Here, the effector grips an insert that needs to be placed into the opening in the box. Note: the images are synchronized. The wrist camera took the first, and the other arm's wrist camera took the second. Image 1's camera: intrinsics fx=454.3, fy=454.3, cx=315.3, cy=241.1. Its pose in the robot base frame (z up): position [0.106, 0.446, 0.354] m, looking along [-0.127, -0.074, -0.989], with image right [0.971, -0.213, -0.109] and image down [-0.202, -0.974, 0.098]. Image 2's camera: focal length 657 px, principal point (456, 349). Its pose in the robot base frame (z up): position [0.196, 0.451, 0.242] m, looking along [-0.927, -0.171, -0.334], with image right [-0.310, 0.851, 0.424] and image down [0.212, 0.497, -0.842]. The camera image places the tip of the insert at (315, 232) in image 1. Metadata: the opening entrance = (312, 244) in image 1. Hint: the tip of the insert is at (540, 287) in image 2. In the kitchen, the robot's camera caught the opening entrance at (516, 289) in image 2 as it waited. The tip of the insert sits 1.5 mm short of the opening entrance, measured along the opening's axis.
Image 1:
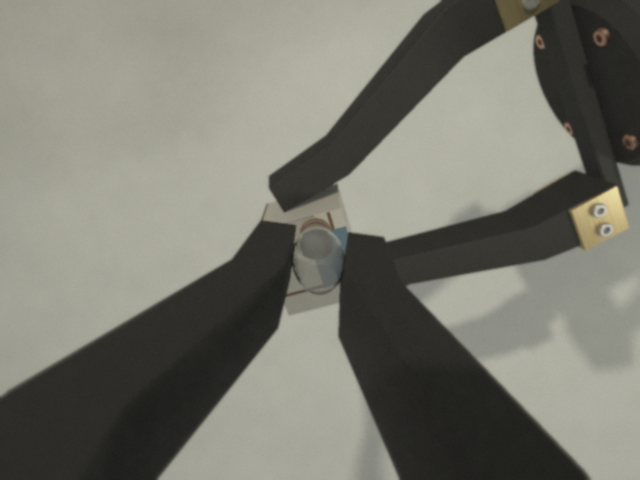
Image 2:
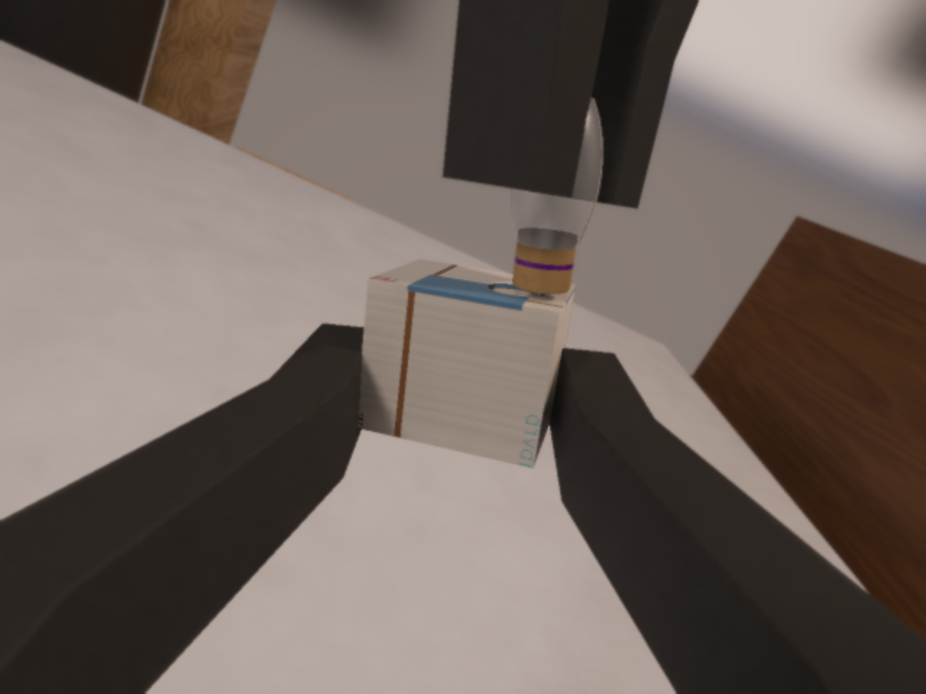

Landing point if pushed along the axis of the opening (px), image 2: (539, 296)
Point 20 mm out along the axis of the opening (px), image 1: (311, 275)
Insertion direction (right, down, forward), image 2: [-0.12, 0.95, 0.28]
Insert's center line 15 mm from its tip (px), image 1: (317, 254)
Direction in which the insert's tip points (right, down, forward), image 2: [-0.09, 0.94, 0.32]
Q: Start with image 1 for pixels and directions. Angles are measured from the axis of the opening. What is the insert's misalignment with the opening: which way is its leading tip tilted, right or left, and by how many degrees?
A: Left, 3 degrees
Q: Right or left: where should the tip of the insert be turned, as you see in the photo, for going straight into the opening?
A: right
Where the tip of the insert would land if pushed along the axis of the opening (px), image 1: (315, 230)
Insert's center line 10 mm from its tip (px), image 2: (548, 225)
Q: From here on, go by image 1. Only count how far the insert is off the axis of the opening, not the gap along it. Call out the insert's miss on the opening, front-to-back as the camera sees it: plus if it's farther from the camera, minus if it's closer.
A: -4.7 mm
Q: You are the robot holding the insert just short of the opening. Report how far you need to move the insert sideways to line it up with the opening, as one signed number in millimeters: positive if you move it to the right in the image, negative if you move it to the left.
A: -0.7 mm
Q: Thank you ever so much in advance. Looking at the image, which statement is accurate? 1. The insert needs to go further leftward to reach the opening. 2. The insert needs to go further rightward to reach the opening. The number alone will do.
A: 1
